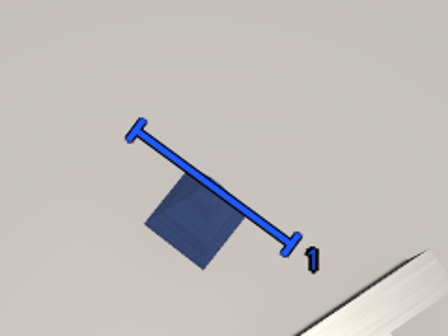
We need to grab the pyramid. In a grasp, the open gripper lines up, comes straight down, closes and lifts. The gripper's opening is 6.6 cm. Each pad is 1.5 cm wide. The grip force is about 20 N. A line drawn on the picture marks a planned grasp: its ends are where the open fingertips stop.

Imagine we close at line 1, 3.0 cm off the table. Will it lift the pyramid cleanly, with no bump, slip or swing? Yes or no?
Yes
